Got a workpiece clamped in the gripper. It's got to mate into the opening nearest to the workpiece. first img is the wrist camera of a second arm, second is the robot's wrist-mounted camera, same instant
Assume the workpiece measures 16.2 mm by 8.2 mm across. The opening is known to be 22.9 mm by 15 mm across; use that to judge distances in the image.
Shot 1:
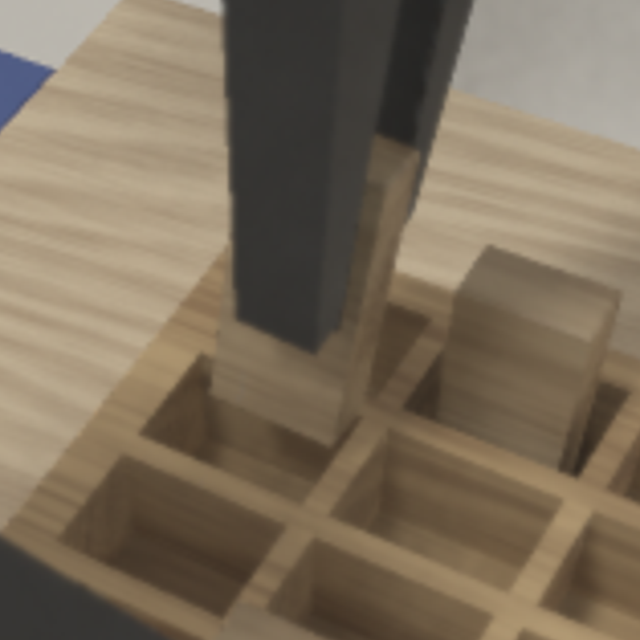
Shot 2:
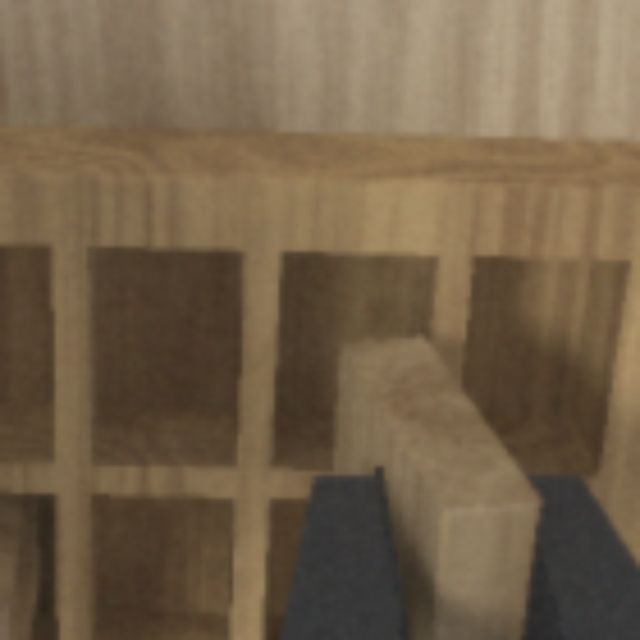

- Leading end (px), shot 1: x=285, y=404
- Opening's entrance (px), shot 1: x=249, y=426
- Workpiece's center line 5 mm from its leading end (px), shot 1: x=291, y=369
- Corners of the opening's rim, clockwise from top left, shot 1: x=200, y=352, x=363, y=417, x=302, y=505, x=137, y=434
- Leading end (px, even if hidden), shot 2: x=376, y=413
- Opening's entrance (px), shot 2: x=352, y=365
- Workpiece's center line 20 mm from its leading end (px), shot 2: x=438, y=516
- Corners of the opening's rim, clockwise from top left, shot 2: x=281, y=251, x=439, y=255, x=418, y=472, x=270, y=469
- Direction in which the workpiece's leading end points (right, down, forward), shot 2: [-0.19, -0.52, 0.84]
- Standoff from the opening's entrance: 3.2 mm
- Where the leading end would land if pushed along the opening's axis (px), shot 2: x=373, y=400
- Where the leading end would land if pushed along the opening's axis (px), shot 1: x=285, y=423
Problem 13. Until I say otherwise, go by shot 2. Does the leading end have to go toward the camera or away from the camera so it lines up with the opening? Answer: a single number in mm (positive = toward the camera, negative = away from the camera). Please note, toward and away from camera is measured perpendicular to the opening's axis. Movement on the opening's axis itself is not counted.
4.1
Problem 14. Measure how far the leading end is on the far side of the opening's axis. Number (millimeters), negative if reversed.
4.1
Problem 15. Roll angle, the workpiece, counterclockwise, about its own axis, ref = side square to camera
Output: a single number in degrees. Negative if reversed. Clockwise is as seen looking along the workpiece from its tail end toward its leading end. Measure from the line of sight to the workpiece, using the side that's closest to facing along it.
-31
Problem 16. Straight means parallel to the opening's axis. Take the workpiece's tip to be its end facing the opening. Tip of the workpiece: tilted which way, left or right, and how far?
10° to the left
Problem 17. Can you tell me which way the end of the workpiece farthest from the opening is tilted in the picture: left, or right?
Right
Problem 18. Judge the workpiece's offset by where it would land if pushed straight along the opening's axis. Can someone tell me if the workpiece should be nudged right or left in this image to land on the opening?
It should be nudged left.
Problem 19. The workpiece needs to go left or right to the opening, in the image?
Left
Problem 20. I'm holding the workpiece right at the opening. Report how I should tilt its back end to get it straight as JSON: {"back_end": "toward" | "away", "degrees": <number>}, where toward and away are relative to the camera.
{"back_end": "toward", "degrees": 6}
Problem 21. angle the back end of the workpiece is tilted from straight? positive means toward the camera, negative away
-6°
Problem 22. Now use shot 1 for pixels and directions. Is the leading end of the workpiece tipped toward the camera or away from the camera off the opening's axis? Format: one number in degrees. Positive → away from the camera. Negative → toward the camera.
-8
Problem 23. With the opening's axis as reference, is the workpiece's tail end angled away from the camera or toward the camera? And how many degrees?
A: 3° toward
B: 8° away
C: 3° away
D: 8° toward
B
